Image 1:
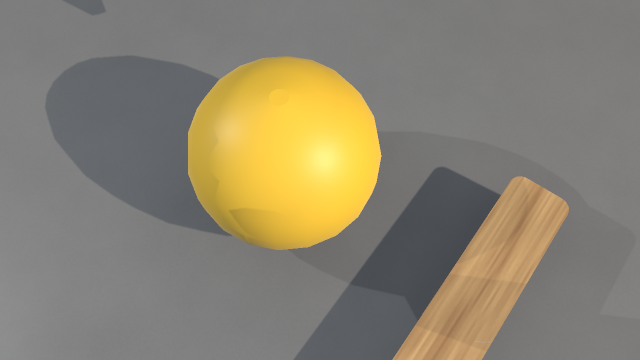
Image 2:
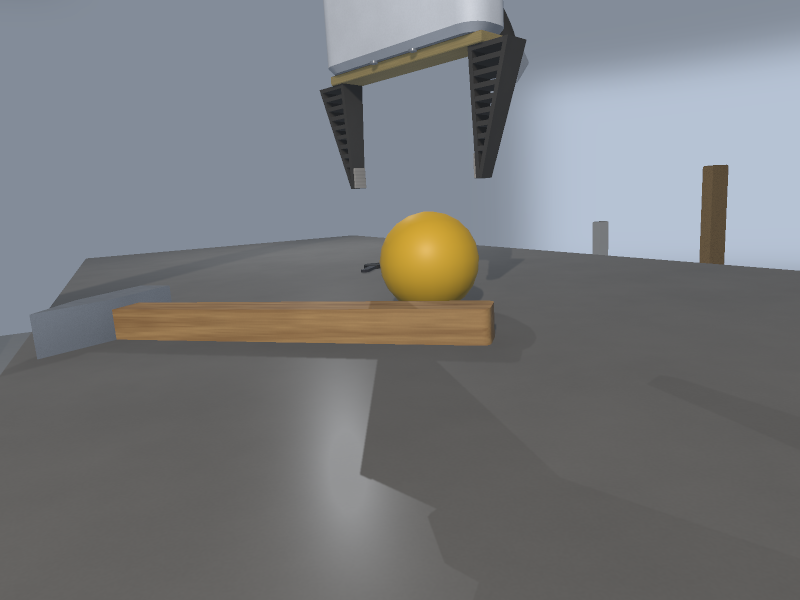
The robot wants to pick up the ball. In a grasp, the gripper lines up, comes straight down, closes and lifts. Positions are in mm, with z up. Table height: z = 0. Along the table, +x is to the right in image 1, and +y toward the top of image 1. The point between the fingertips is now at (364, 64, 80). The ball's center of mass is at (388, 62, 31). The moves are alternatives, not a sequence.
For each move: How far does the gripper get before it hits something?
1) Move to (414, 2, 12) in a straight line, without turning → About 96 mm
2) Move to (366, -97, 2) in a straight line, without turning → About 143 mm
